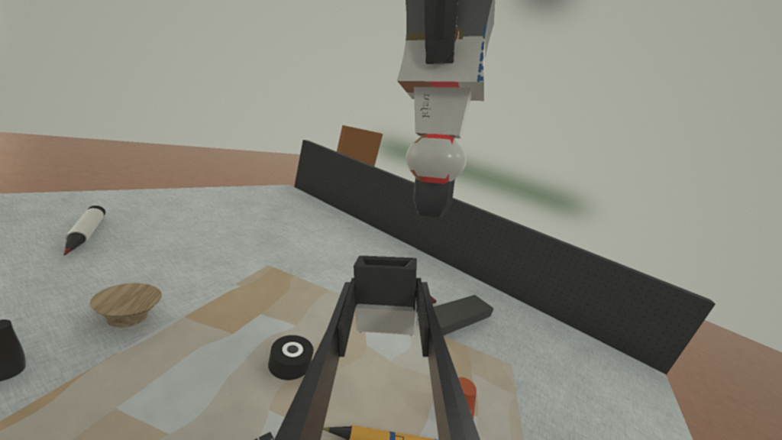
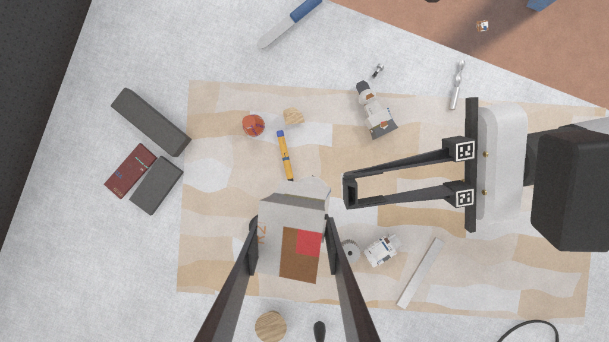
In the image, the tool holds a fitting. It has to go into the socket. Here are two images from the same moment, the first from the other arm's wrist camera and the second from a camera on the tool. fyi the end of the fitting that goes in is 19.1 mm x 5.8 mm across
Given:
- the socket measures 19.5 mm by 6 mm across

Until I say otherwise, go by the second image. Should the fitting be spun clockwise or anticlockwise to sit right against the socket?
anticlockwise
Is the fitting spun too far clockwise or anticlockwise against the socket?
clockwise
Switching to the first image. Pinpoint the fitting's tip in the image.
[429, 216]
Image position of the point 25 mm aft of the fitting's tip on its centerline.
[435, 162]
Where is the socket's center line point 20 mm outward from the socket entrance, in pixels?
[385, 213]
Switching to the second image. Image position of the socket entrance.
[351, 196]
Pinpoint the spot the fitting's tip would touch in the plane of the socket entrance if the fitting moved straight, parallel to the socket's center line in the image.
[315, 180]
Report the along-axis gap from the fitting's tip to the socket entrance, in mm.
10.0
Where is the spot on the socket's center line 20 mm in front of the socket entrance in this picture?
[356, 206]
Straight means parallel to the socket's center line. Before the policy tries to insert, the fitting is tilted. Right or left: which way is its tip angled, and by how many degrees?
Right, 9 degrees
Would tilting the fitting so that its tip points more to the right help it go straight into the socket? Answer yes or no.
no
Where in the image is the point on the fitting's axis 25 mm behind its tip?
[310, 195]
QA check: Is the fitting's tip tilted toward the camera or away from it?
The tip is tilted 7° away from the camera.
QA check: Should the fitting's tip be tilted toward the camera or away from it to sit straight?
The tip should be tilted 7° toward the camera.
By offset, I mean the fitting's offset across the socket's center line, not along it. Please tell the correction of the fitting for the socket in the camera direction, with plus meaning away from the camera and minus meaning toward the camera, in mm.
+24.2 mm
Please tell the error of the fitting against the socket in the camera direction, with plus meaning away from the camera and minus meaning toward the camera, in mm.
-24.2 mm
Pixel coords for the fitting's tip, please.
[315, 185]
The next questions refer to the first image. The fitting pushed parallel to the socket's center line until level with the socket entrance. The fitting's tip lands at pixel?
[428, 235]
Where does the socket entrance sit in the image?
[385, 261]
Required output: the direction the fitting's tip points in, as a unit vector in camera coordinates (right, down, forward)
[-0.09, 0.99, 0.14]
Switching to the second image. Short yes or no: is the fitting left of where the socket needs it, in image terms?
Yes
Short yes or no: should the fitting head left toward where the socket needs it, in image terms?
No
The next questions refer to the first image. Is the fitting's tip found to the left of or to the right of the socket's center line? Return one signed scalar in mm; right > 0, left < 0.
18.6
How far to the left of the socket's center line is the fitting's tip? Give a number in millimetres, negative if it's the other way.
-18.6
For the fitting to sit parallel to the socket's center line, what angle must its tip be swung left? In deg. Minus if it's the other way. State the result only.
-5
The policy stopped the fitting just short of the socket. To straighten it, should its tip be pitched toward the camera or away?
Its tip should be pitched away from the camera.
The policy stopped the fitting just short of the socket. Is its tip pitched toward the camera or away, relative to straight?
Its tip is pitched toward the camera.
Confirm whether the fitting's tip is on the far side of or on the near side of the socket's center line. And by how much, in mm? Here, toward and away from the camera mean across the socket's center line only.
29.6 mm to the far side
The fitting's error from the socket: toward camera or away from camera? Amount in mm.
Away from camera, 29.6 mm.
